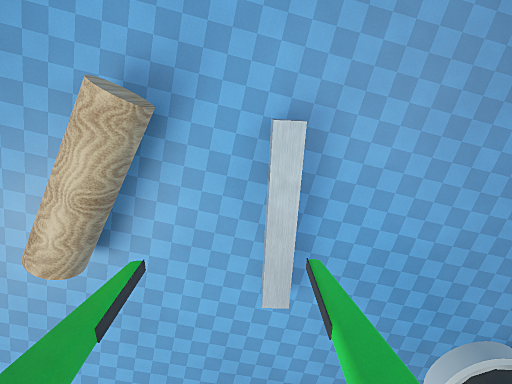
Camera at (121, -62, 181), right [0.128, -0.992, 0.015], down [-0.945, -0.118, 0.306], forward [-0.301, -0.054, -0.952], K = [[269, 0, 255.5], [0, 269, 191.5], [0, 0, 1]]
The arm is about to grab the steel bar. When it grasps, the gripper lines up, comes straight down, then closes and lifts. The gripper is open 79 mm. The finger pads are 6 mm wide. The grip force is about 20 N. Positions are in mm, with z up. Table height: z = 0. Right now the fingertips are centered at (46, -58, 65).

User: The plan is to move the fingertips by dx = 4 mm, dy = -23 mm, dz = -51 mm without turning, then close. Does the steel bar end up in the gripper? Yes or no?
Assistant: Yes

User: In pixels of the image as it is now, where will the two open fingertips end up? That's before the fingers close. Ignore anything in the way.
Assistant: (209, 220) and (326, 219)

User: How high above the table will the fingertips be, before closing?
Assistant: 14 mm
